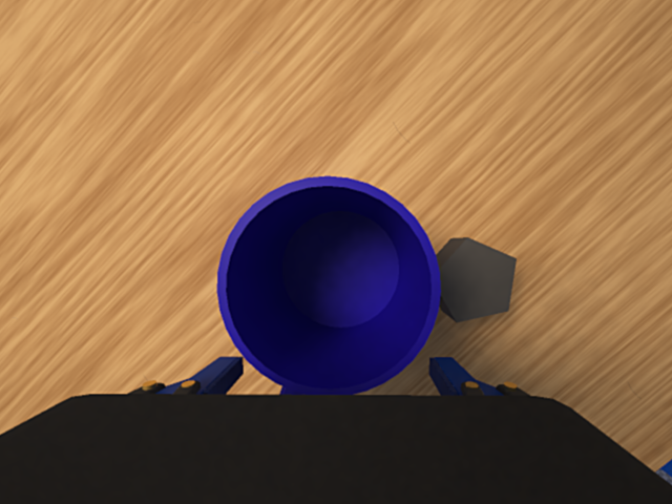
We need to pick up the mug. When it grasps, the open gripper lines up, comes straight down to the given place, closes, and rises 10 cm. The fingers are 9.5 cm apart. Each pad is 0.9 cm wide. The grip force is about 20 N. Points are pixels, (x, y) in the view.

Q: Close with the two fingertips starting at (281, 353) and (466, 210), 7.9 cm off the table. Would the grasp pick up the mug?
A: No.
